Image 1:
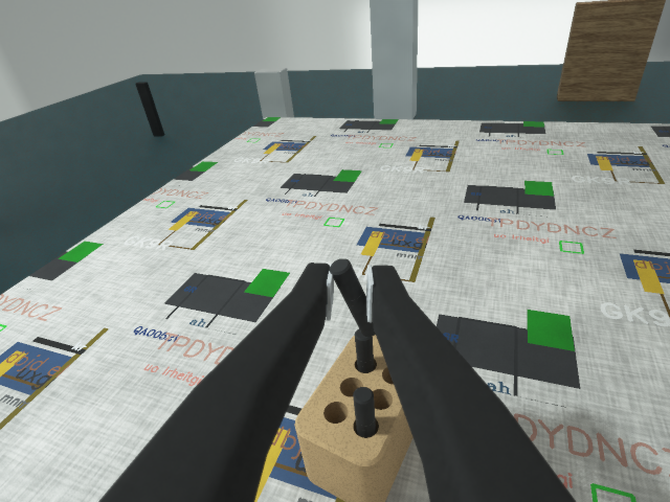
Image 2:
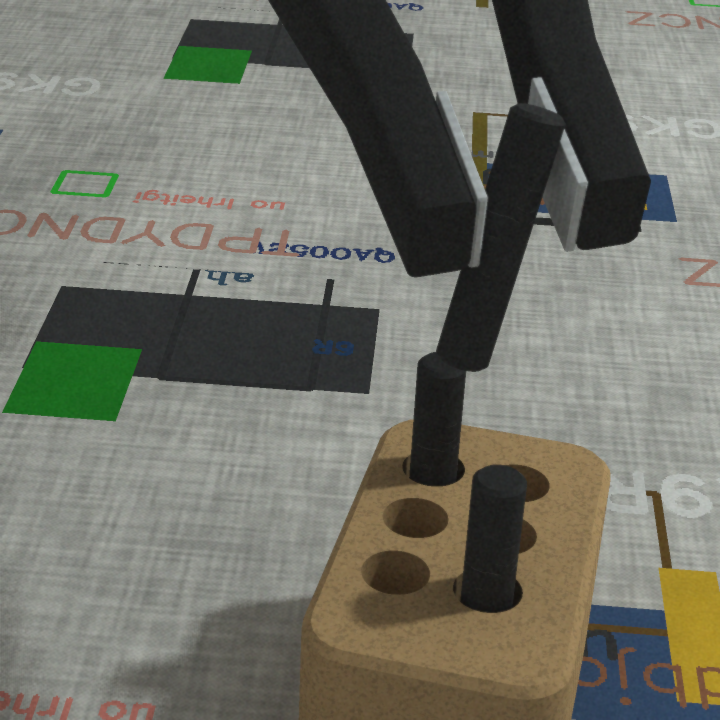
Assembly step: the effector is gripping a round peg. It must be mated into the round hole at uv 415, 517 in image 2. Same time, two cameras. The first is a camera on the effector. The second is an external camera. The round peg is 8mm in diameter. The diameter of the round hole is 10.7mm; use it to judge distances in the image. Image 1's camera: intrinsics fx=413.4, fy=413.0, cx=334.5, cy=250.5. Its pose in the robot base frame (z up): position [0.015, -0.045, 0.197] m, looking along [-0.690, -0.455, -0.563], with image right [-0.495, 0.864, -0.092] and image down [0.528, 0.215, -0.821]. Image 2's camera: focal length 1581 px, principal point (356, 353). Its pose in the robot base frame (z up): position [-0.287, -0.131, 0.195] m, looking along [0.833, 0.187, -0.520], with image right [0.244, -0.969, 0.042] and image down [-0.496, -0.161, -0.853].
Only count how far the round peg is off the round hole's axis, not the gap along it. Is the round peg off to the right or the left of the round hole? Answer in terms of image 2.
It's off to the right.

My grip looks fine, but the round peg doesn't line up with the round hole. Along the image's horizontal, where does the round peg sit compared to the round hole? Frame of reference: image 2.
To the right of it.

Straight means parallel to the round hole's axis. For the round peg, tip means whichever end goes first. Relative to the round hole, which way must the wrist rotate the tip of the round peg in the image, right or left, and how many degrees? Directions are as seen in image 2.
Right, 12 degrees

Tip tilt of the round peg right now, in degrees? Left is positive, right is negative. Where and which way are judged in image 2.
+12°

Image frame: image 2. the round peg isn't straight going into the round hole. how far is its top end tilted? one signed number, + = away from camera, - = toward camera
+11°

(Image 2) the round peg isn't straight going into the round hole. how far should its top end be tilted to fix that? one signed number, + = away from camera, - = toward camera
-11°

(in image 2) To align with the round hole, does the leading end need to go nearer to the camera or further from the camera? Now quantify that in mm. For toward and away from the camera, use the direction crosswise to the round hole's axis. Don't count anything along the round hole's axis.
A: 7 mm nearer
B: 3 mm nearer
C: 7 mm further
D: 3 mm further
C

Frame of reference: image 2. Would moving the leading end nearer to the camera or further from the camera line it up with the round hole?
Further
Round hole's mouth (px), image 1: (380, 399)
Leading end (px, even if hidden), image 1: (370, 329)
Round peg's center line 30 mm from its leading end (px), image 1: (347, 281)
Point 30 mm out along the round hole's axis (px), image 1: (378, 352)
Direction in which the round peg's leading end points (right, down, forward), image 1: [0.34, 0.71, 0.61]
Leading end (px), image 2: (460, 361)
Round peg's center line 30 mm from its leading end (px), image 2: (521, 168)
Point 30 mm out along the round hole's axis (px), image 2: (427, 359)
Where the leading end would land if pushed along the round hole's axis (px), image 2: (444, 547)
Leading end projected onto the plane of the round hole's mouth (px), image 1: (374, 383)

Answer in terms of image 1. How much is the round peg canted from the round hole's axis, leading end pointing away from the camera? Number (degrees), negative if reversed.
7

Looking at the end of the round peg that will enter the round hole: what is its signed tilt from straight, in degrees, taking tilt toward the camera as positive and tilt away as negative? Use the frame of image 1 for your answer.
-7°
